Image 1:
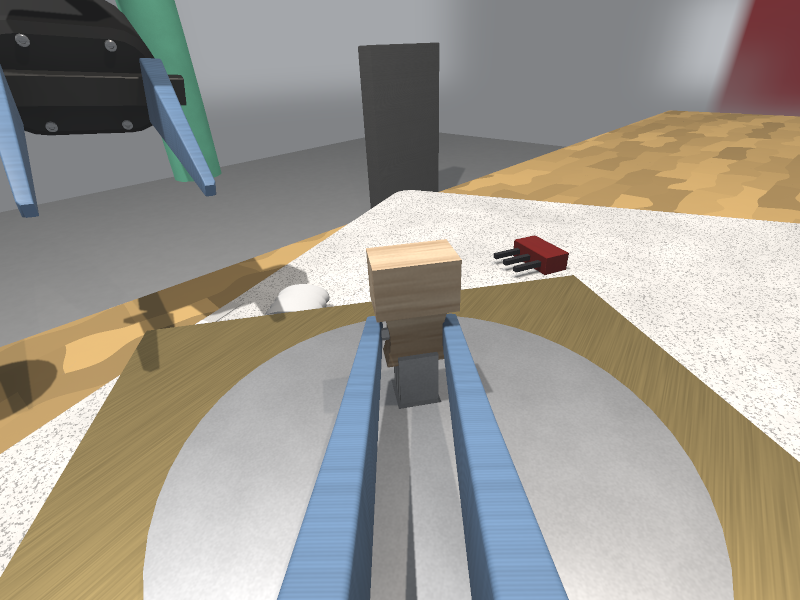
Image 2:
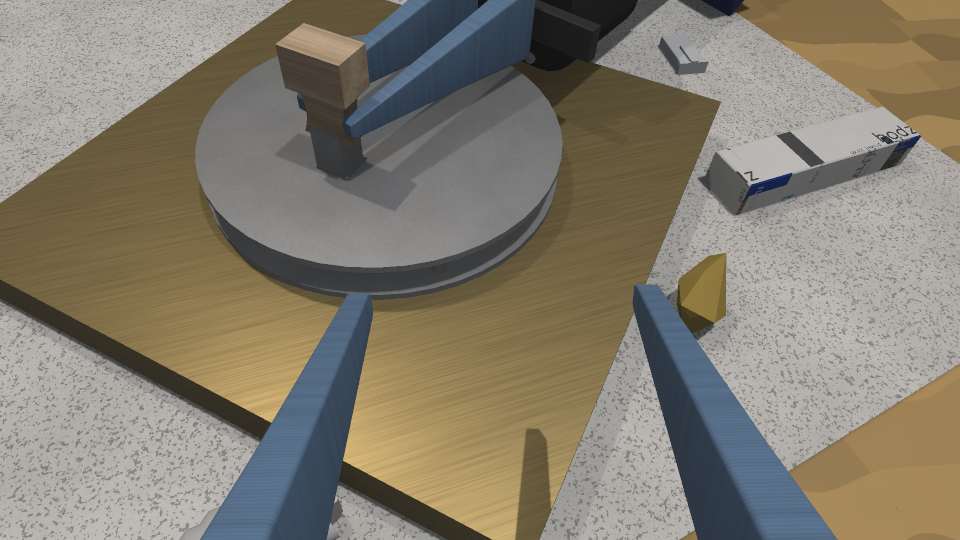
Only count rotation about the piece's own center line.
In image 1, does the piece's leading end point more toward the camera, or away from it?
Away
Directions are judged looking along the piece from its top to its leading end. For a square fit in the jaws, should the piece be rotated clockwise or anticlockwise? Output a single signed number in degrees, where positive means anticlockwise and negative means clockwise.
-11
